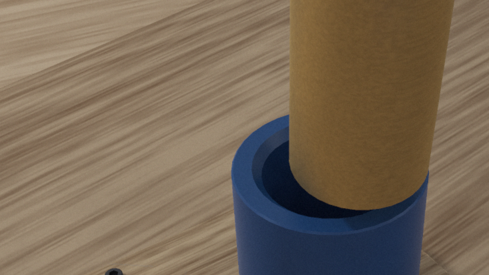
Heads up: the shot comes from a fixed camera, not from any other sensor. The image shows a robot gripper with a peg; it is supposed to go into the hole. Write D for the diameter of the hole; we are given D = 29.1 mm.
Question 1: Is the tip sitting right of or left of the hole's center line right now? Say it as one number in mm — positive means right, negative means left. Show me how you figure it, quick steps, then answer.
Tip at (358, 158), hole at (330, 165)
Gap along the axis ≈ 7.0 mm
Pushed straight in, it lands at (358, 185)
Its miss has a component of 28.4 px right
Scale that way ≈ 4.79 px/mm
Offset = 28.4 / 4.79 = 5.9 mm
Final answer: 5.9

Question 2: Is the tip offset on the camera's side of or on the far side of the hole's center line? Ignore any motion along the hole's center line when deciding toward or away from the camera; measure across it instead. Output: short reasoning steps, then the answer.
Tip at (358, 158), hole at (330, 165)
Gap along the axis ≈ 7.0 mm
Pushed straight in, it lands at (358, 185)
Its miss has a component of 18.7 px towards the camera
Scale that way ≈ 3.08 px/mm
Offset = 18.7 / 3.08 = 6.1 mm
Final answer: Camera's side

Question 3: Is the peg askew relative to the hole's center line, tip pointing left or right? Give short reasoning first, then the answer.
Tip at (358, 158)
30 mm back along its center line: (368, 37)
If it were straight, that would be at (363, 29)
The difference has a component of 4.9 px right
At about 5.57 px/mm, that's 4.9 / 5.57 = 0.9 mm
Its top leans asin(0.9 / 30) = 2° that way, so its tip points left
Final answer: Left

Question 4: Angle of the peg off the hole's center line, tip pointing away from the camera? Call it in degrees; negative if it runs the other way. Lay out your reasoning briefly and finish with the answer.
If it were straight, the peg would be seen about 51° from end-on
It's seen about 46° from end-on
Its top leans 51 - 46 = 5° towards the camera, so its tip points away from the camera
Final answer: 5
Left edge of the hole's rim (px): (261, 164)
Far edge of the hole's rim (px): (331, 124)
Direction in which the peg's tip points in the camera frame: [-0.03, 0.69, 0.72]
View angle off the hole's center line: 51°
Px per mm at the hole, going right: 4.7
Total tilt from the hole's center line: 5°
